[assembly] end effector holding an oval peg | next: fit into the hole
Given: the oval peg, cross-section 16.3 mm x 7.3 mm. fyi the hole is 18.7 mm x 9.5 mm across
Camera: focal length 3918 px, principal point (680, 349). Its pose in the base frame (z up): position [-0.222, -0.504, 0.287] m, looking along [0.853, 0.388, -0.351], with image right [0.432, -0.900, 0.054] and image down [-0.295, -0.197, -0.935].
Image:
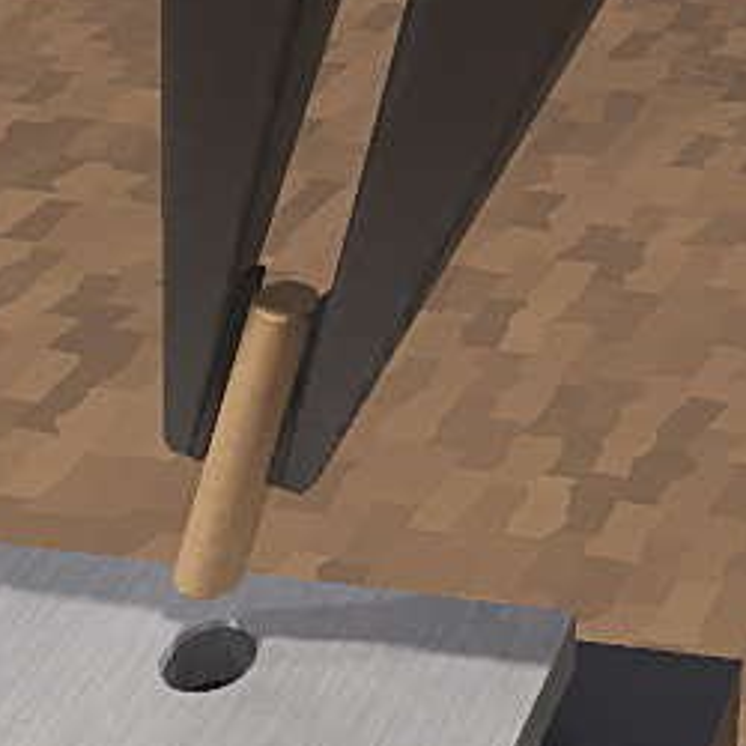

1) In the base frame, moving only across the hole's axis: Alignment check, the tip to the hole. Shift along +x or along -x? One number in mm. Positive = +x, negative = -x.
-3.6

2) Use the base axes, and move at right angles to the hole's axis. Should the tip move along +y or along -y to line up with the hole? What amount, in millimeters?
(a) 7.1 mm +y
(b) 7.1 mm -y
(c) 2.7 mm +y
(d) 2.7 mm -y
d

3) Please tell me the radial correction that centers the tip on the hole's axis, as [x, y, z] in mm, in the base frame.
[-3.6, -2.7, 0.0]

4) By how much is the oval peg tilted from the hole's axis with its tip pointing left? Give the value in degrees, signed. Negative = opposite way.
14.3

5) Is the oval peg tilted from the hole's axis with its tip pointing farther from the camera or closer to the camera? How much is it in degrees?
Closer, 2.4°

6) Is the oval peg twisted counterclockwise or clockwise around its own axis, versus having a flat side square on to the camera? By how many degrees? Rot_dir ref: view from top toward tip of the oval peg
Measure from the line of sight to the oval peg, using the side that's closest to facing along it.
Clockwise, 9.6°

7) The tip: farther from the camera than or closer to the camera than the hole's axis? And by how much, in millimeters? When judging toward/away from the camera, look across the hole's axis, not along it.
Farther, 4.4 mm

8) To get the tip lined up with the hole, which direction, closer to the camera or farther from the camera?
Closer

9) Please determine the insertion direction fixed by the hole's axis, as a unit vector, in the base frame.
[0.00, 0.00, -1.00]

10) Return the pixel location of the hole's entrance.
(210, 655)

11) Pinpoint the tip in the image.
(208, 577)

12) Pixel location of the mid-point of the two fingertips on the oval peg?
(239, 467)

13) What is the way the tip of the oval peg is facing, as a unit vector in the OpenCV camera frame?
[-0.29, 0.92, 0.27]

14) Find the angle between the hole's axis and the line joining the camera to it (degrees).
64.8°

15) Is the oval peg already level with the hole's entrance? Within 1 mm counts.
No

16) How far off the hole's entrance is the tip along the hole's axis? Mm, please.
7.7 mm

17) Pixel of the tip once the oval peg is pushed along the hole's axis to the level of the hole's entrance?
(207, 638)

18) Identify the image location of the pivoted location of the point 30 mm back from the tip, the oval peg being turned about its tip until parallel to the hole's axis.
(211, 328)
